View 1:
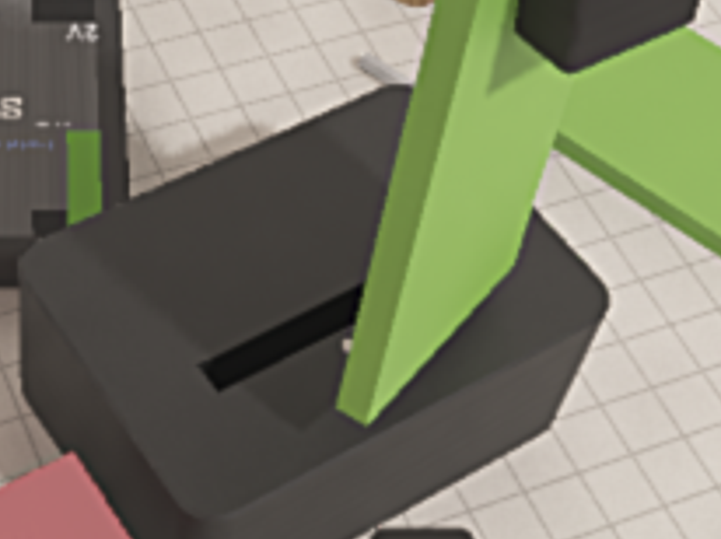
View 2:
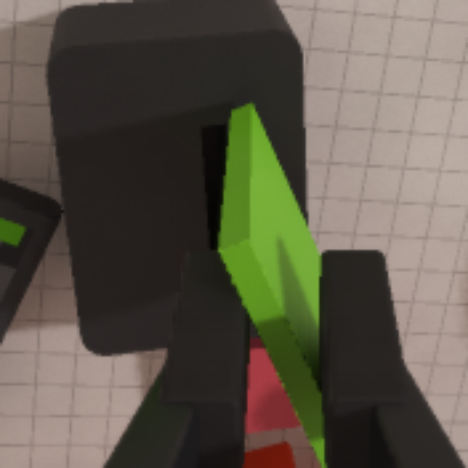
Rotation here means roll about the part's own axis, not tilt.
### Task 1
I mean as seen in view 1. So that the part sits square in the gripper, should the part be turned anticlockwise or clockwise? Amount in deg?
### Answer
23 degrees clockwise
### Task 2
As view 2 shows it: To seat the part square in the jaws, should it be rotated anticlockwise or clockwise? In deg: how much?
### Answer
23 degrees clockwise
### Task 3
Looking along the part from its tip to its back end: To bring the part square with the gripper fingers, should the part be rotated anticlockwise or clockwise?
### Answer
Anticlockwise
